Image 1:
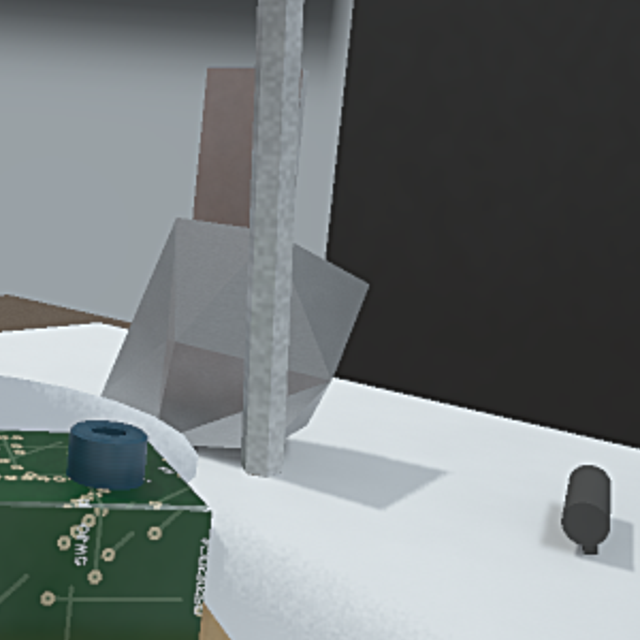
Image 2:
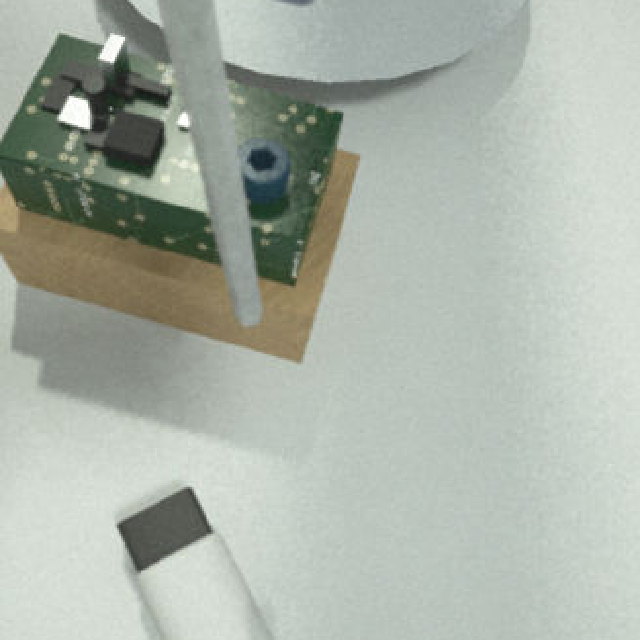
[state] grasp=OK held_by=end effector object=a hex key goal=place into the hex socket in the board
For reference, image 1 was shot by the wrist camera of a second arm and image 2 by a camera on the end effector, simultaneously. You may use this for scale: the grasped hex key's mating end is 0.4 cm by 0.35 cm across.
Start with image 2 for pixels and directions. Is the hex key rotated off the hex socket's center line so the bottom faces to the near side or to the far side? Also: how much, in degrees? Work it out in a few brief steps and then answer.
Bottom at [249, 315]
50 mm back along its center line: [199, 68]
If it were straight, that would be at [262, 56]
The difference has a component of 15.6 px to the near side
At about 9.55 px/mm, that's 15.6 / 9.55 = 1.6 mm
Its tail end leans asin(1.6 / 50) = 2° that way, so its bottom points to the far side
=> far side, 2 degrees
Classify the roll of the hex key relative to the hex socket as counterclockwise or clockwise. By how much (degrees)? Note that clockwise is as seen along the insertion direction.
clockwise, 7 degrees
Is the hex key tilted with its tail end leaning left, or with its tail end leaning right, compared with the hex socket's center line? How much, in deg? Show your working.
Bottom at [249, 315]
50 mm back along its center line: [199, 68]
If it were straight, that would be at [262, 56]
The difference has a component of 62.5 px left
At about 12.38 px/mm, that's 62.5 / 12.38 = 5.0 mm
Its tail end leans asin(5.0 / 50) = 6° that way, so its bottom points right
=> left, 6 degrees
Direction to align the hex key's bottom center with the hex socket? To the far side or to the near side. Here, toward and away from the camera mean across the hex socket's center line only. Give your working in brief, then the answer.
Image 2: bottom at [249, 315], hex socket at [262, 159]
Image 1: bottom at [261, 470], hex socket at [109, 429]
Let g be the gap along the axis, d the offset away from image 2's camera, and s the offset to the right in image 2
s ≈ -0.6 mm
In image 2 it looks -22.0 mm out along the axis: 0.6 g + 0.8 d = -22.0
In image 1 it looks -2.3 mm out along the axis: 0.97 g + 0.23 d + 0.12 s = -2.3
Solving: g = 5.1 mm, d = -31.4 mm
=> far side
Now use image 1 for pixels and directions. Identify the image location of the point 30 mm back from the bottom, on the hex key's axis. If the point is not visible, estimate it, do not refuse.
[274, 149]
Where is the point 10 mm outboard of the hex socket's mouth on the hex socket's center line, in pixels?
[117, 348]
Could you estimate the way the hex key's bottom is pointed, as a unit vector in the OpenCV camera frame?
[-0.01, 0.99, 0.15]
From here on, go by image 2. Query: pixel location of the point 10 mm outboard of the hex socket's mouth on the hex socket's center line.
[264, 119]
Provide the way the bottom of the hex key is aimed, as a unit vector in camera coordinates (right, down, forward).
[0.02, 0.35, 0.94]
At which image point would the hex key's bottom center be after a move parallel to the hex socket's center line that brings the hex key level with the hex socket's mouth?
[248, 329]
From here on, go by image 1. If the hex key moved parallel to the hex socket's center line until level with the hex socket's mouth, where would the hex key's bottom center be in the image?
[255, 523]
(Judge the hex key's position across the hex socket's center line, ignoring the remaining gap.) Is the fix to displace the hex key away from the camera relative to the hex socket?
Yes
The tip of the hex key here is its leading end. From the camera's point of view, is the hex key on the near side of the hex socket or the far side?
The near side.
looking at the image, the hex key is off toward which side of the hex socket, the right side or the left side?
the right side
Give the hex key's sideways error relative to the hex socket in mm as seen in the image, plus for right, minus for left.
+16.2 mm
